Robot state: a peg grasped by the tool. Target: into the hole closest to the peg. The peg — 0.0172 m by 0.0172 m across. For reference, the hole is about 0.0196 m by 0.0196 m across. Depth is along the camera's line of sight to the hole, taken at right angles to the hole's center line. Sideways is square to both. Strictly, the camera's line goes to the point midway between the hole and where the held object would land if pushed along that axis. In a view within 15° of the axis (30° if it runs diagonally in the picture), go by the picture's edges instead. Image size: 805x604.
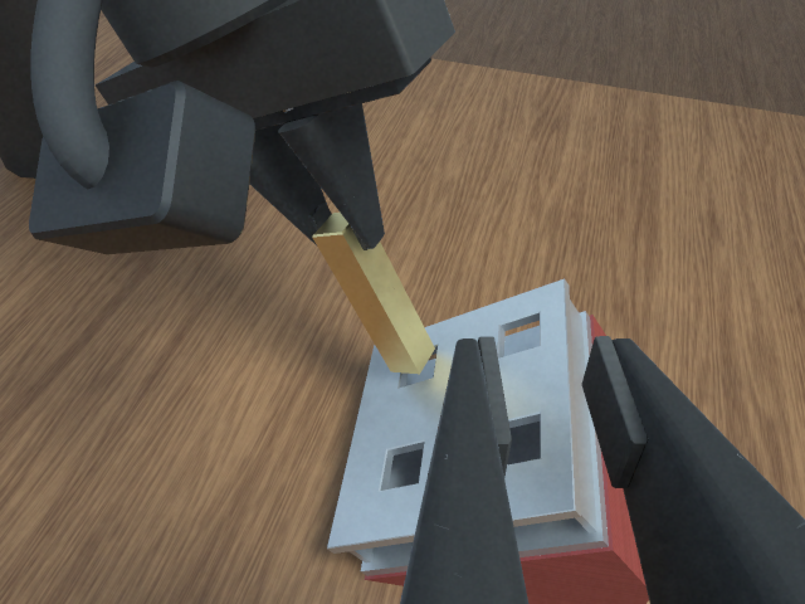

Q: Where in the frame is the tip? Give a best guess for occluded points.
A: (413, 361)
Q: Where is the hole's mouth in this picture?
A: (417, 366)
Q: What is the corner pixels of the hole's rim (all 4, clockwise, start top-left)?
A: (404, 356), (437, 345), (432, 377), (398, 387)
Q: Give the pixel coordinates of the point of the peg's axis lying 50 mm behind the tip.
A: (369, 281)
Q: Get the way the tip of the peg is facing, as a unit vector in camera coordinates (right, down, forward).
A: [0.40, 0.75, 0.52]
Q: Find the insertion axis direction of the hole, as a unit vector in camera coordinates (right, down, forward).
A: [0.56, 0.63, 0.53]
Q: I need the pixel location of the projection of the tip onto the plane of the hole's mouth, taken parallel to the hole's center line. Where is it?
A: (417, 365)
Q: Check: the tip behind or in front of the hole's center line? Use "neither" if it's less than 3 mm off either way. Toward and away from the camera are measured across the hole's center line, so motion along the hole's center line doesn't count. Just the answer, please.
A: neither
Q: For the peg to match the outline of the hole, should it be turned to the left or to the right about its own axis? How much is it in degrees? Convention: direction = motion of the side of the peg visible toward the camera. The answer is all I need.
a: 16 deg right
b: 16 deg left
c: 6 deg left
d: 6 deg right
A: a
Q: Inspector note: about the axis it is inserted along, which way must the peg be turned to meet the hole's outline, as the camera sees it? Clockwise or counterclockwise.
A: counterclockwise
